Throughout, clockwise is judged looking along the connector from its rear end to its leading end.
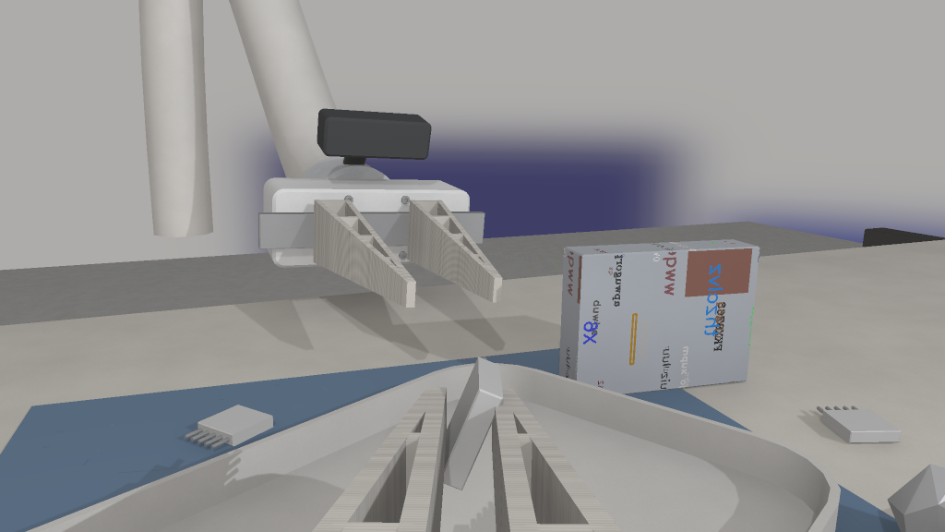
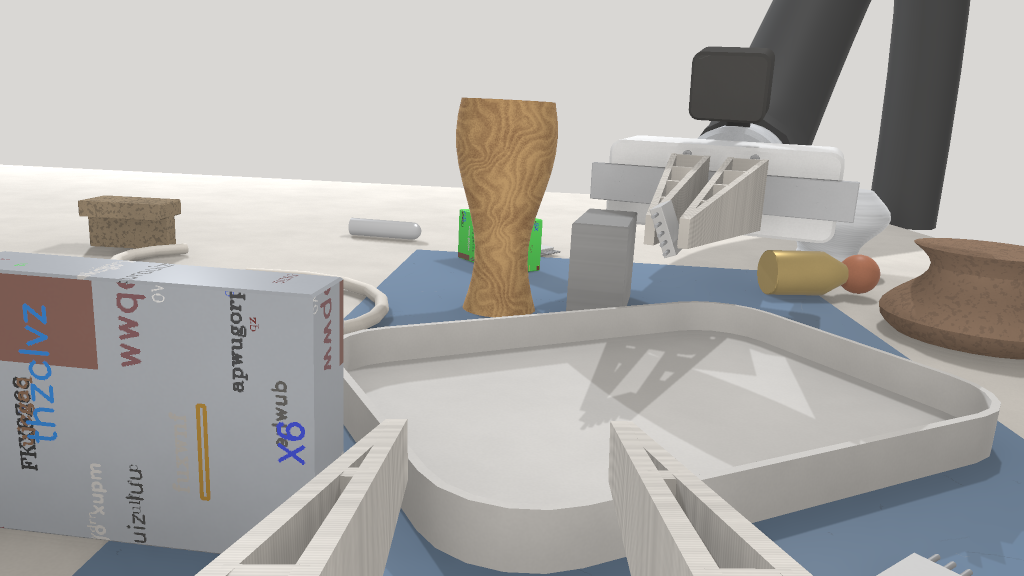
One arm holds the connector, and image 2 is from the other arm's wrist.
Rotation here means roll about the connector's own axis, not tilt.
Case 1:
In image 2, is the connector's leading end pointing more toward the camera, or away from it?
Toward

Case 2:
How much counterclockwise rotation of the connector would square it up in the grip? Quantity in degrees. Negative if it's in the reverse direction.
22

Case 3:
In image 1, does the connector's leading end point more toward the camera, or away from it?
Away
